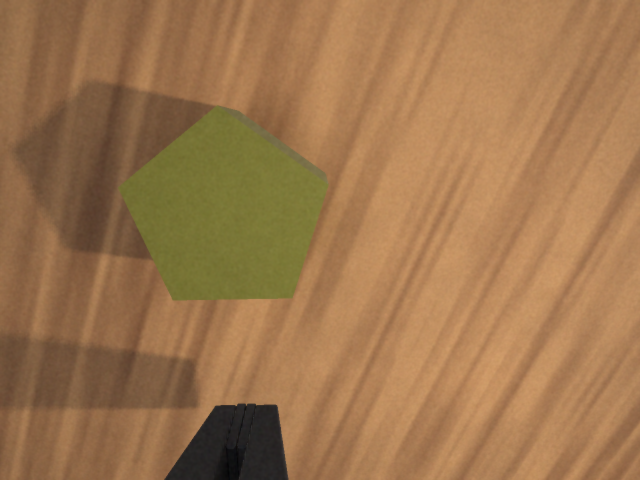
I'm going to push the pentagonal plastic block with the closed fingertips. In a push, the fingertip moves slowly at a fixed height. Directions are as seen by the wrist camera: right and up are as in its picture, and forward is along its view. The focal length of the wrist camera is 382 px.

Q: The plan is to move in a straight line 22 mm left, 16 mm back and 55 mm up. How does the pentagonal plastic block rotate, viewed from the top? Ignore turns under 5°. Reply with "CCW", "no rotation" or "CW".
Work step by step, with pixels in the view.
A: The push goes from (248, 428) to (137, 215).
In the view, it goes mostly up.
The center of mass is at (236, 208). Projected to the push's height, it's at (232, 213).
The push's line passes left of the center of mass.
Pushing up, left of the center of mass, turns it clockwise.
Answer: CW

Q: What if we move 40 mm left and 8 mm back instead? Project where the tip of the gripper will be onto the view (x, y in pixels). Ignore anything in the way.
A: (78, 445)
